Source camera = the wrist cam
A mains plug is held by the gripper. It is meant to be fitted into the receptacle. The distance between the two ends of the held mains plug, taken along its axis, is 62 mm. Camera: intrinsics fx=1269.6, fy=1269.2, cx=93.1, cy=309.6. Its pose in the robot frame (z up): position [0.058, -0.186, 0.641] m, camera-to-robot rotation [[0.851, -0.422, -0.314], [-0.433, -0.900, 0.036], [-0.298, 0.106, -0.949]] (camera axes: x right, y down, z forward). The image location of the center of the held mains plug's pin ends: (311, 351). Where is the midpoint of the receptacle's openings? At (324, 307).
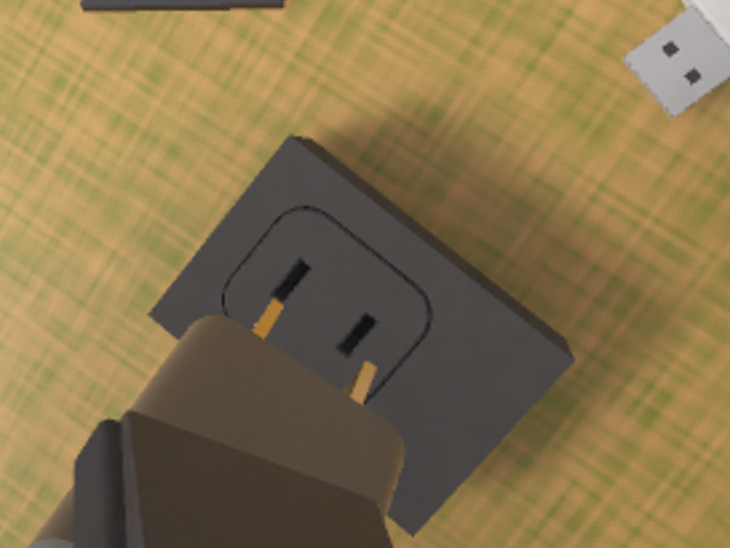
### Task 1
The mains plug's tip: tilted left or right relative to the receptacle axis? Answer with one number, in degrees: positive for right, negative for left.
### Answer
+5
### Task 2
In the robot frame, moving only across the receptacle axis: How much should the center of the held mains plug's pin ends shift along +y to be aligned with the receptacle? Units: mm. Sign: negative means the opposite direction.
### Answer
+2
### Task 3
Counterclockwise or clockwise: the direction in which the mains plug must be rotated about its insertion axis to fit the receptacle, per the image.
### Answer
clockwise
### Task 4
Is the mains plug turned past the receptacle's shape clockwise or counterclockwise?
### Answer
counterclockwise
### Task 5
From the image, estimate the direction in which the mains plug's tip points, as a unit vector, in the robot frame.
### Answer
[0.20, 0.22, -0.95]
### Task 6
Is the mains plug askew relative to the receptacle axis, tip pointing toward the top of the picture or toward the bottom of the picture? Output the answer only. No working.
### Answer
up
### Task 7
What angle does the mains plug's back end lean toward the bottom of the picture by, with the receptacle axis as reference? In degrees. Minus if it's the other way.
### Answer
+17
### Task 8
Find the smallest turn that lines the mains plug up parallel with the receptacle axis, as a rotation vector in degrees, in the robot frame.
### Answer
[-13, 12, 0]
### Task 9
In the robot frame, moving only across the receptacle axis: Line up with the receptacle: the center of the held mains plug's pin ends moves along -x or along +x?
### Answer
-x
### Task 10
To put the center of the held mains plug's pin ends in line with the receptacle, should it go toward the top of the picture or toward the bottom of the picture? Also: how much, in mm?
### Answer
0 mm
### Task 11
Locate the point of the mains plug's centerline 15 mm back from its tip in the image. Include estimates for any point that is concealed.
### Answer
(281, 409)
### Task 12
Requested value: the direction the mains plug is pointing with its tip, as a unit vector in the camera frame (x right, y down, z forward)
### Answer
[0.36, -0.39, 0.85]
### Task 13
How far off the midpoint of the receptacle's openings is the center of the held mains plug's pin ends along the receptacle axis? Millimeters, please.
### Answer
Can't tell exactly when looking along the axis: about 27 to 48 mm. A look from the side would help.
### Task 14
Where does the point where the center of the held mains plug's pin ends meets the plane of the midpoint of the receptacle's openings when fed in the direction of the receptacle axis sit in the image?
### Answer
(351, 310)
